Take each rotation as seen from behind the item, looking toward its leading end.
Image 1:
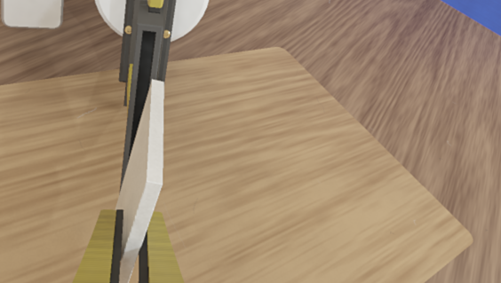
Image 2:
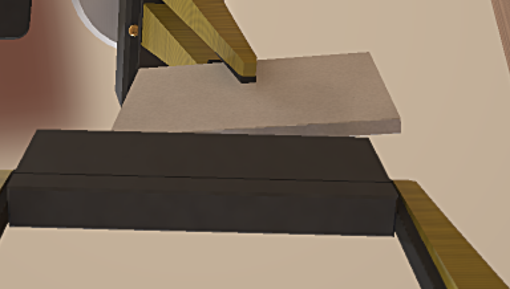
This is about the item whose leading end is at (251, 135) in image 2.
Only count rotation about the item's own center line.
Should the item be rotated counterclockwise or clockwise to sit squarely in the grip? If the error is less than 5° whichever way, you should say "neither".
Counterclockwise
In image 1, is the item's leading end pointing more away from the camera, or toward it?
Away
